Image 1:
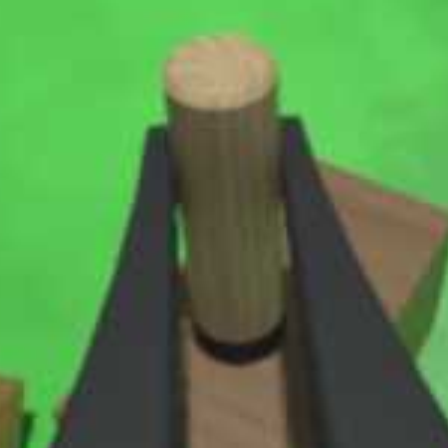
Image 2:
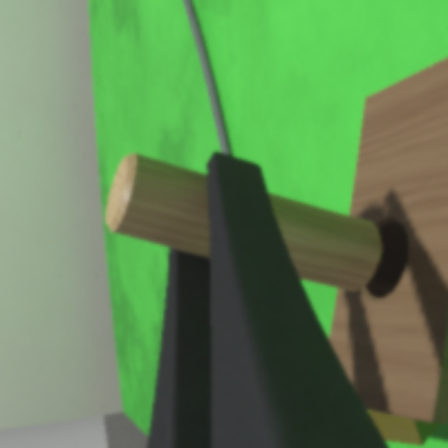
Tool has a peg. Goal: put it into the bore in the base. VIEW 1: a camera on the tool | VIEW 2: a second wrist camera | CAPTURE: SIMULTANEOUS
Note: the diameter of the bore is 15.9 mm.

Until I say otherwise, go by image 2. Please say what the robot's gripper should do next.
It's lined up and straight, so guide it straight in.
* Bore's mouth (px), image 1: (239, 322)
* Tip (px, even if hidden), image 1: (238, 309)
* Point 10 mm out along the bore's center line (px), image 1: (236, 287)
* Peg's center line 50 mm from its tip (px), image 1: (219, 68)
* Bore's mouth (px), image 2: (382, 259)
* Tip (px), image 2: (363, 256)
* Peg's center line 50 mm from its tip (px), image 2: (121, 191)
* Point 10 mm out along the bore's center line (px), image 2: (341, 248)
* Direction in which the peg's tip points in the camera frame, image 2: [0.91, 0.29, 0.30]
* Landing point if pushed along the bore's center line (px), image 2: (382, 261)
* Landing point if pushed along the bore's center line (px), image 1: (239, 326)
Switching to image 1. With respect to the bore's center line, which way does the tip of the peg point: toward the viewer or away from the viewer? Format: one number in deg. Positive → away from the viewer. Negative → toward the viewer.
0
